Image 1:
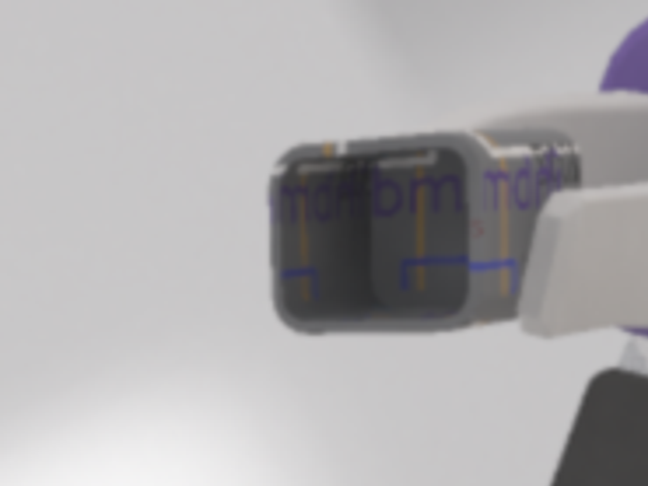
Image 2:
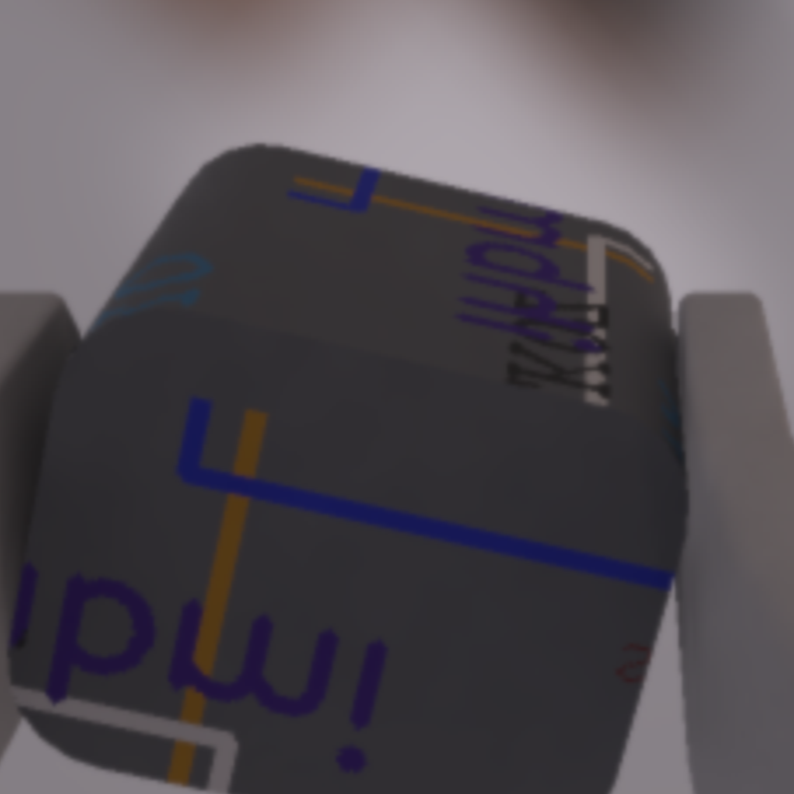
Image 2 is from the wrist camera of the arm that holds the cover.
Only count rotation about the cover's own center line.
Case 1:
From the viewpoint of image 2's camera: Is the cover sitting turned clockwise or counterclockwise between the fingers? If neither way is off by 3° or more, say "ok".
clockwise
